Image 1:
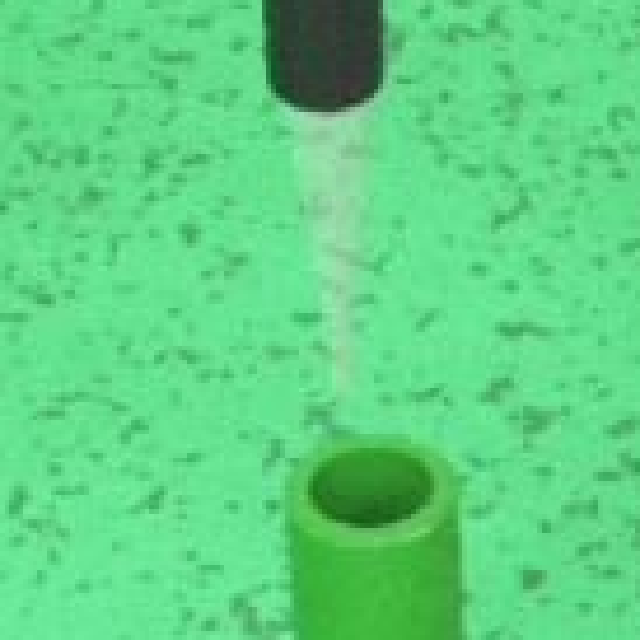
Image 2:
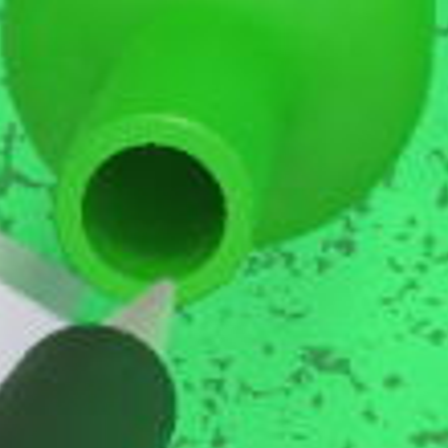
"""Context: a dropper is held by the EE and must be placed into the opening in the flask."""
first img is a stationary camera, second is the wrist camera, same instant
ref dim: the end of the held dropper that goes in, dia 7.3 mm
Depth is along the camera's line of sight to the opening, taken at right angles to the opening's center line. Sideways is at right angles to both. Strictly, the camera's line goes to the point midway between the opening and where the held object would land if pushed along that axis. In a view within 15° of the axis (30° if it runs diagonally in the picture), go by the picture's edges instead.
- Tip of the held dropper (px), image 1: (341, 387)
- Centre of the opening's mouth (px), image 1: (370, 487)
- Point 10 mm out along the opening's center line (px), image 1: (365, 400)
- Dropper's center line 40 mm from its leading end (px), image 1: (325, 62)
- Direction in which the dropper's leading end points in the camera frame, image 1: [0.01, 0.69, 0.73]
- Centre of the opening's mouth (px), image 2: (153, 213)
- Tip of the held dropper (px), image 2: (166, 288)
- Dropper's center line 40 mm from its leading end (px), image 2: (88, 412)
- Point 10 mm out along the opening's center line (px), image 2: (138, 254)
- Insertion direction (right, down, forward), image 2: [0.00, -0.26, 0.96]
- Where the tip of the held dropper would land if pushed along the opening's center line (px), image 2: (179, 248)
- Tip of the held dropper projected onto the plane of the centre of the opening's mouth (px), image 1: (347, 469)
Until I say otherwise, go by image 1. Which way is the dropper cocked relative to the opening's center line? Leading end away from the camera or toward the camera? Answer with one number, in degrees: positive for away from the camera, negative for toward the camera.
8
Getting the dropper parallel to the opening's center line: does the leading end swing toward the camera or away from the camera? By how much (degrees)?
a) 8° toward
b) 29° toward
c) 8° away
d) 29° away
a
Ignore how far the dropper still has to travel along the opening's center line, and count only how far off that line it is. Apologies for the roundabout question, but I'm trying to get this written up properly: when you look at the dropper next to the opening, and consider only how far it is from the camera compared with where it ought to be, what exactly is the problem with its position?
It's too far from the camera
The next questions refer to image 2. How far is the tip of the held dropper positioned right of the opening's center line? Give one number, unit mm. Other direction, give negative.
3
